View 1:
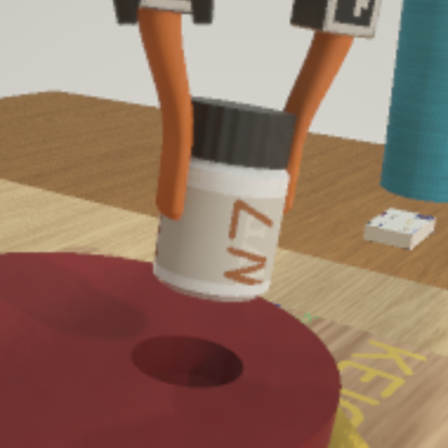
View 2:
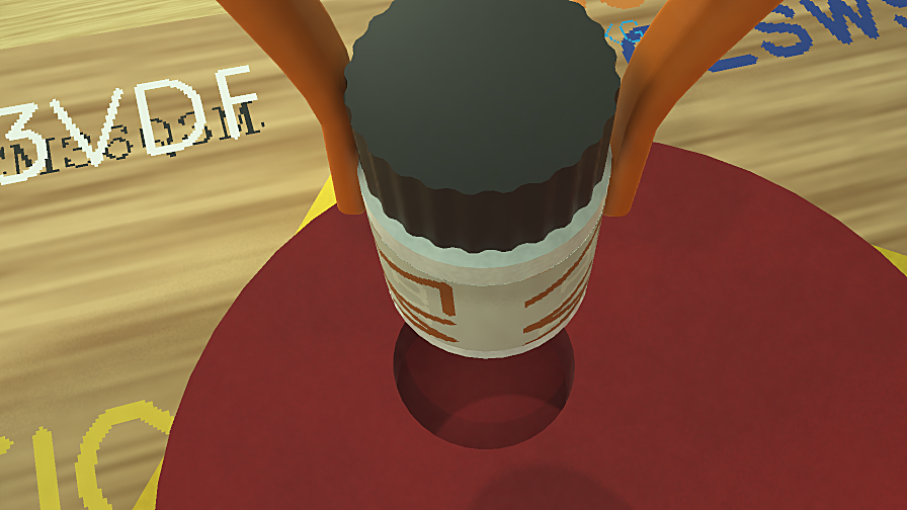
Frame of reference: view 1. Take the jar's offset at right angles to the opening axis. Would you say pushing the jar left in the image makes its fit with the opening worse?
No

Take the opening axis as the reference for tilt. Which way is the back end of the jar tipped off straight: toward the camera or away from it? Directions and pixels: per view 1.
The back end is tipped away from the camera.

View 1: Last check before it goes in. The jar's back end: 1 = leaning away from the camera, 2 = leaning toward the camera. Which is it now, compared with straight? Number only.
1

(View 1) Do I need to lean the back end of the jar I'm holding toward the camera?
Yes.

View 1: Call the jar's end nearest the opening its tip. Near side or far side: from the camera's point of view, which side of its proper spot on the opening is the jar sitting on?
Near side
